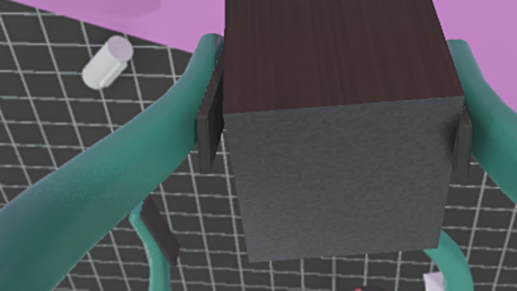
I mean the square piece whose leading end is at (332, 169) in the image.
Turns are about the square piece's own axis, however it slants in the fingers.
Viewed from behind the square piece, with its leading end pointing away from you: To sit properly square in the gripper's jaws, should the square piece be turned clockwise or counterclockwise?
Clockwise
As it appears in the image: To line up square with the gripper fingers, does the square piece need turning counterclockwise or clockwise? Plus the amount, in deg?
7° clockwise
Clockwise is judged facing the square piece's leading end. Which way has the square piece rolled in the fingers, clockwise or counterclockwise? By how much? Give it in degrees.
7° clockwise
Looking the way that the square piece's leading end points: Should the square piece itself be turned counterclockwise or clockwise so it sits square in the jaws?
Clockwise
